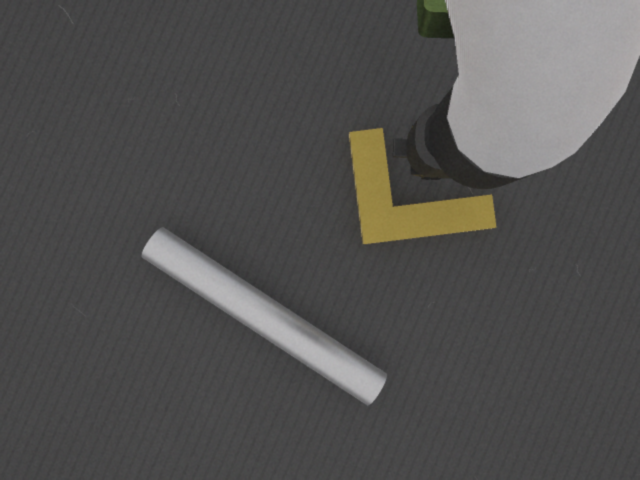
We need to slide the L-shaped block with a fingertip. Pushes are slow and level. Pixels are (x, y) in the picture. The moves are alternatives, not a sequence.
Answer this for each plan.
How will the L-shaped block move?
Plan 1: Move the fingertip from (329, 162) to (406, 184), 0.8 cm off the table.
It slides, and turns clockwise by about 20° (seen from above).
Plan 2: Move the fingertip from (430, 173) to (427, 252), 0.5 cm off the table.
It slides, and turns clockwise by about 30° (seen from above).
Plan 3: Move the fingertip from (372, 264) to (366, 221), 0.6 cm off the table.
It slides, and turns clockwise by about 15° (seen from above).
